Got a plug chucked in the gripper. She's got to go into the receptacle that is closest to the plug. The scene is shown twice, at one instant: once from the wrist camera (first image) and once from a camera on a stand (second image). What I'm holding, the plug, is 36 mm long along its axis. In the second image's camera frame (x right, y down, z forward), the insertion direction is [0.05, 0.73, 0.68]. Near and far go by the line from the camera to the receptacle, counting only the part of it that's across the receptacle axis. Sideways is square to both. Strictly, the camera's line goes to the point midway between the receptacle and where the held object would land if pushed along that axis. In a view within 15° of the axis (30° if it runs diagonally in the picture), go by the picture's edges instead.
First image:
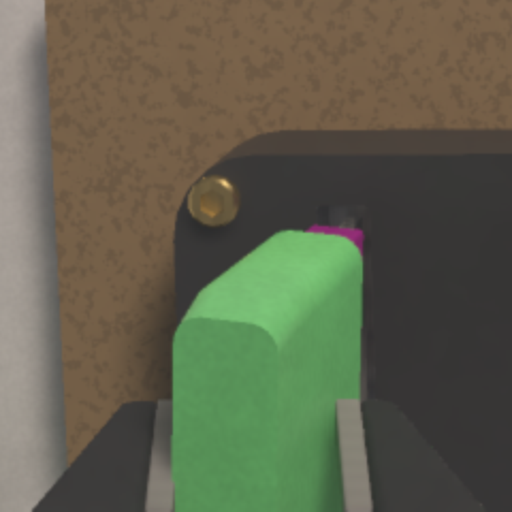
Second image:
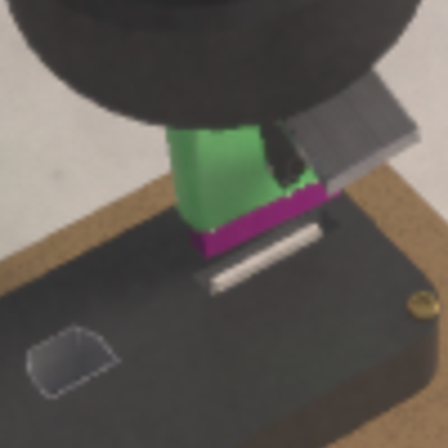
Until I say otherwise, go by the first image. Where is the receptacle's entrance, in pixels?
(347, 335)
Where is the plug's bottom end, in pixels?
(334, 361)
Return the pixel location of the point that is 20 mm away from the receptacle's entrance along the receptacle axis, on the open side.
(319, 392)
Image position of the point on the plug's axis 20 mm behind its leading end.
(278, 425)
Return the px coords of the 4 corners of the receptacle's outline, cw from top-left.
(316, 205), (369, 206), (378, 464), (325, 461)
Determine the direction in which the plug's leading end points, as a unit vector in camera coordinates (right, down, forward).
[0.32, -0.09, 0.94]
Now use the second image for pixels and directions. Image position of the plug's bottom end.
(265, 218)
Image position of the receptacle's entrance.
(266, 250)
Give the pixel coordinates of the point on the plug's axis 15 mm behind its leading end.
(258, 161)
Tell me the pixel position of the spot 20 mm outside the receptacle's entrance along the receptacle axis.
(264, 183)
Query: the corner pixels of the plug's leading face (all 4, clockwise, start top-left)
(190, 242), (324, 177), (340, 194), (205, 260)
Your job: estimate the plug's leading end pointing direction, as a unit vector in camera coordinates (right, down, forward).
[0.12, 0.79, 0.60]
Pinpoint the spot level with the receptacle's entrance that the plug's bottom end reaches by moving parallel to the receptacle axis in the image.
(266, 250)
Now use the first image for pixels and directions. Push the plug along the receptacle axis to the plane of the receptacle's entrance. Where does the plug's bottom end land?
(347, 335)
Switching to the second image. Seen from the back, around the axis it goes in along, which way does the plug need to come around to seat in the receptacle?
Counterclockwise
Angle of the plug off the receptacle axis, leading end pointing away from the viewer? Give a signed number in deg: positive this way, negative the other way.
-6
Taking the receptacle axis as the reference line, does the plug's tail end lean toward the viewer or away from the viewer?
Away
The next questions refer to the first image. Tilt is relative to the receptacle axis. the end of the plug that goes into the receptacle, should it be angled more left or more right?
left
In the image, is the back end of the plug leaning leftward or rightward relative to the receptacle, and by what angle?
Leftward, 6°
